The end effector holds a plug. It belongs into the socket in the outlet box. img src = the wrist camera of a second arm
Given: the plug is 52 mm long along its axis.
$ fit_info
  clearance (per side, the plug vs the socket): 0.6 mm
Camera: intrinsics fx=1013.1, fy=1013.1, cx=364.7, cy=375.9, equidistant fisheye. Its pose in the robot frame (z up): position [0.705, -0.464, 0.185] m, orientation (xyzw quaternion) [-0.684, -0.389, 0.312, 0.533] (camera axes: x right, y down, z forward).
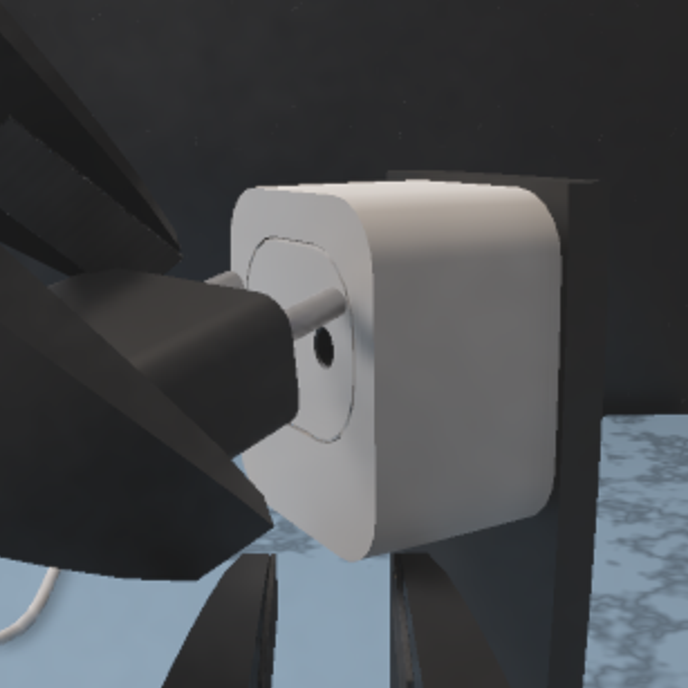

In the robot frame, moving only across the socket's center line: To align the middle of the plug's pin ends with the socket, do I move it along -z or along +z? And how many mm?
-z, 8.3 mm

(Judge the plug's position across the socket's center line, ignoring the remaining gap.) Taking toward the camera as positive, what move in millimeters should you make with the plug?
-8.1 mm

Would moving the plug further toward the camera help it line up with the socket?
No

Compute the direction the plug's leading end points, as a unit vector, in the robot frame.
[-0.40, 0.90, 0.18]

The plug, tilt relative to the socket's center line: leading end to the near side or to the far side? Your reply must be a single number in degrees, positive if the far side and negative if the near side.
21

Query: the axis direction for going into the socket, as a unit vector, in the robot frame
[0.00, 1.00, 0.00]

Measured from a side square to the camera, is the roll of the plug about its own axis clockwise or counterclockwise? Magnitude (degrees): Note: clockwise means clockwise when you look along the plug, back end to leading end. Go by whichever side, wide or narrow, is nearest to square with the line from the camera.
clockwise, 27°

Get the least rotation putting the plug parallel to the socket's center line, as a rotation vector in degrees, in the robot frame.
[-11, 0, -23]

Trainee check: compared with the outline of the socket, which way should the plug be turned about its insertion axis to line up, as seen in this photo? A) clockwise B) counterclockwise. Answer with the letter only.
B

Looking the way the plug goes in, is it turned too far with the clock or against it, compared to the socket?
With it

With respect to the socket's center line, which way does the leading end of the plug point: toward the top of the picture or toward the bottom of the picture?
up

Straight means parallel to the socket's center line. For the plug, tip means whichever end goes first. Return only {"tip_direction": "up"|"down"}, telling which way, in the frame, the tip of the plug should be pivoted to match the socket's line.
{"tip_direction": "down"}

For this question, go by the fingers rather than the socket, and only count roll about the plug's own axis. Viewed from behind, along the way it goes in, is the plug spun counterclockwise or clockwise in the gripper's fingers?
counterclockwise
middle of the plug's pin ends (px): x=283, y=291
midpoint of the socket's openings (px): x=294, y=337
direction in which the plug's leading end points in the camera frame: [0.58, -0.37, 0.73]
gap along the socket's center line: 4.8 mm
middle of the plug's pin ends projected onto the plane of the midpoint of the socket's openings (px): x=313, y=288
